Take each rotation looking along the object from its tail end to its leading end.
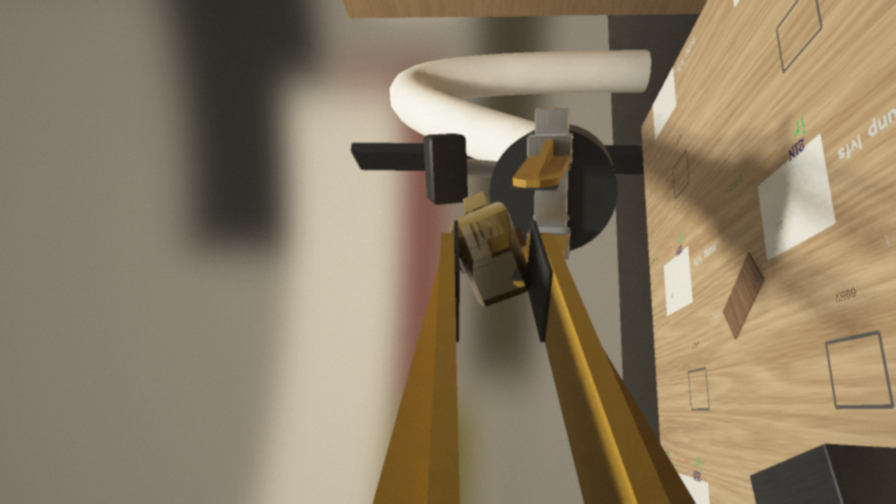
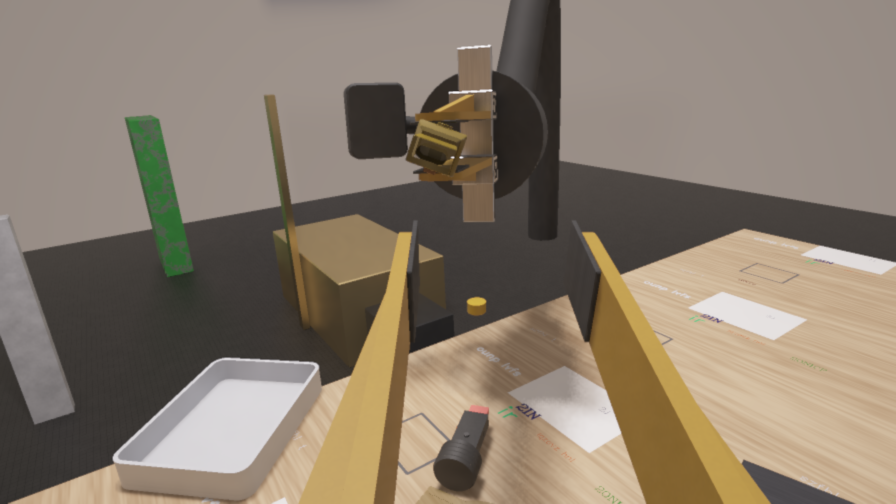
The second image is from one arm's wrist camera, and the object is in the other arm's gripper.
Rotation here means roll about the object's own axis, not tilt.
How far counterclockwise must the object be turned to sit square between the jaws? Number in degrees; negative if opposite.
-22
